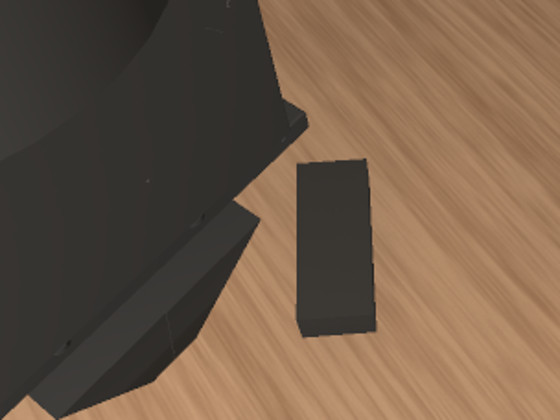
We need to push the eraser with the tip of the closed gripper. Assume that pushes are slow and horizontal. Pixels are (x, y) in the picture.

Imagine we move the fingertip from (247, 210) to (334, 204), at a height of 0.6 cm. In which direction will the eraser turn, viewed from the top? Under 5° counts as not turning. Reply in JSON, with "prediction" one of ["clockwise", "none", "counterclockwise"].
{"prediction": "clockwise"}
